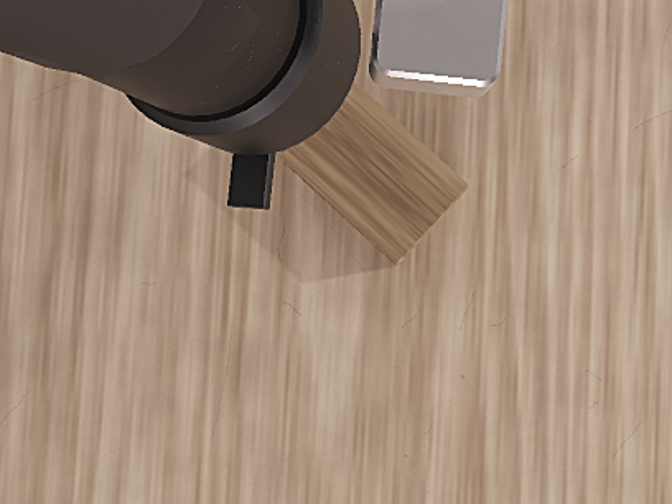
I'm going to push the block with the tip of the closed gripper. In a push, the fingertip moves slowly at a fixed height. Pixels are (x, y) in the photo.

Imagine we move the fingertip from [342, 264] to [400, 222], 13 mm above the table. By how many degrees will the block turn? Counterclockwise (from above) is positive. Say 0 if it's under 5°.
28

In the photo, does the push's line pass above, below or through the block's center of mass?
Below it

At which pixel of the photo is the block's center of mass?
[374, 174]

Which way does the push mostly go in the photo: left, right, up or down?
right
